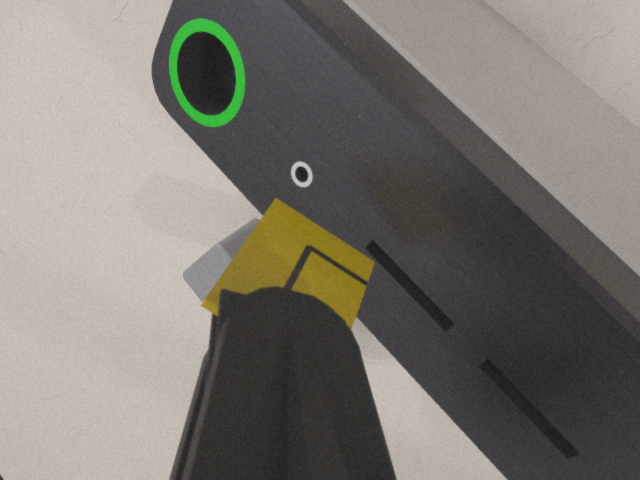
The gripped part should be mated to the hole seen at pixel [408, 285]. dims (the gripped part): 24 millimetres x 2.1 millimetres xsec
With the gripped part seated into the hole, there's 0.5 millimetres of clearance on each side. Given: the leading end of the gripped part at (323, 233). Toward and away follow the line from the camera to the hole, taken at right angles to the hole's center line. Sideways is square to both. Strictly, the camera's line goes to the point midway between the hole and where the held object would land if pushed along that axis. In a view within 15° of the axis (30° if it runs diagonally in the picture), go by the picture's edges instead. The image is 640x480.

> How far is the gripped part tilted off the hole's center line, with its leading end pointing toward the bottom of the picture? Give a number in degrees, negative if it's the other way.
-20
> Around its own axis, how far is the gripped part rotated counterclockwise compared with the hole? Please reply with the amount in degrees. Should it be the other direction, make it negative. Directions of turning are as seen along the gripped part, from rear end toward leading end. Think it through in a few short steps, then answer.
Across its leading end, its midline runs from (273, 200) to (372, 264)
Matched to the hole, that would run from (274, 199) to (371, 265)
So it's rolled about 1° counterclockwise
Final answer: 1
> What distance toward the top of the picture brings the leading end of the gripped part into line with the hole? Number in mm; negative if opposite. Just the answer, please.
-19.2
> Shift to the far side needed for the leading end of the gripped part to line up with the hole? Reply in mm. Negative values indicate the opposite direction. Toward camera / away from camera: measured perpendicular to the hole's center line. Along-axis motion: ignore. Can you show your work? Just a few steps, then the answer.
Leading end at (323, 233), hole at (408, 285)
Gap along the axis ≈ 11.7 mm
Pushed straight in, it lands at (352, 216)
Its miss has a component of 4.3 px to the far side
Scale that way ≈ 3.75 px/mm
Offset = 4.3 / 3.75 = 1.1 mm
Final answer: -1.1
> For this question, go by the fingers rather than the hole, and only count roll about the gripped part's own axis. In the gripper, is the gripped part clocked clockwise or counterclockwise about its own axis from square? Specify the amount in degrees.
Clockwise, 1°
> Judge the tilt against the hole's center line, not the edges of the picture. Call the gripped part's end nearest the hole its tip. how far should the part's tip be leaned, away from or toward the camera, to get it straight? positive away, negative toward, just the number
-4°
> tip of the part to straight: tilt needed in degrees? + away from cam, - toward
-4°
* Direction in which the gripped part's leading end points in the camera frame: [0.28, -0.55, 0.78]
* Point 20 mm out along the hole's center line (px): (362, 326)
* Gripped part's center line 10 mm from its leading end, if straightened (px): (294, 249)
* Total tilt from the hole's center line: 20°
